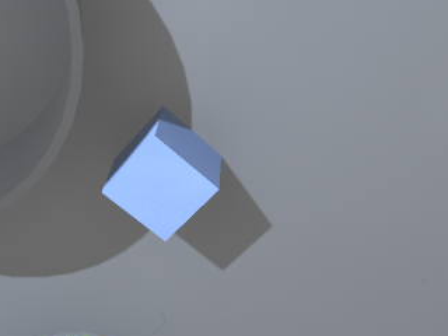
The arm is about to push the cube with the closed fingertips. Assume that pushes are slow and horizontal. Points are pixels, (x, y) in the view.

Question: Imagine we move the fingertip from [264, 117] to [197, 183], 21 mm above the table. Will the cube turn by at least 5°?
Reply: Yes.
